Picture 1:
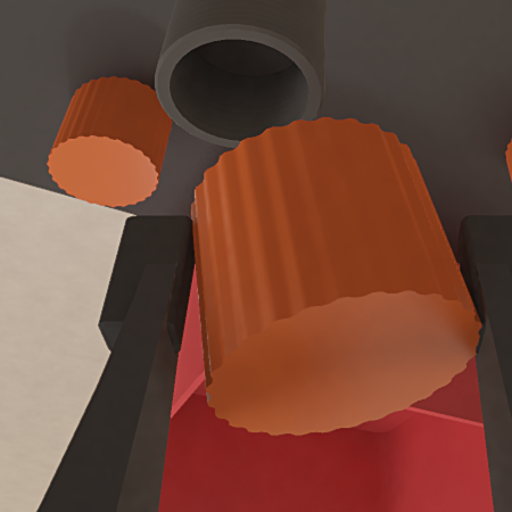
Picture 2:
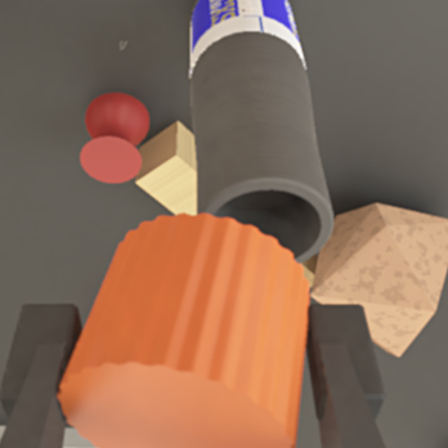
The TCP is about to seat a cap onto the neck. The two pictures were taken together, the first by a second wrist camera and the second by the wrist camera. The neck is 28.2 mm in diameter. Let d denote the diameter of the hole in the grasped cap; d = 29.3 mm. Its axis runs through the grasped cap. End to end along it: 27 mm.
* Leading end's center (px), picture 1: [307, 199]
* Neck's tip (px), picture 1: [239, 93]
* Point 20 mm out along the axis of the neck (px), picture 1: [226, 187]
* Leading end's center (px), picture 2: [209, 283]
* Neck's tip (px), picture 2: [264, 230]
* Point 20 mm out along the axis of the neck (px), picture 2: [274, 312]
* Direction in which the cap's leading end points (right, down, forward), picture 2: [0.21, -0.66, 0.72]
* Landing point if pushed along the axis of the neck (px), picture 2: [208, 211]
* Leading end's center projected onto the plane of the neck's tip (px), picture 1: [310, 116]

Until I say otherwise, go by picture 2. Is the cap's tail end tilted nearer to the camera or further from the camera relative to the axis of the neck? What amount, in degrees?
Nearer, 1°

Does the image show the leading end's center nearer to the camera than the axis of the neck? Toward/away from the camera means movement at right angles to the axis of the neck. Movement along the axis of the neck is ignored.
Yes

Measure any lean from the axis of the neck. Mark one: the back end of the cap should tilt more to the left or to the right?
right

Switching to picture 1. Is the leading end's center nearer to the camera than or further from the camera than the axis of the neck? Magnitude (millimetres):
Further, 4 mm

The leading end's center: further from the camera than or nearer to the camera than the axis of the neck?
Further
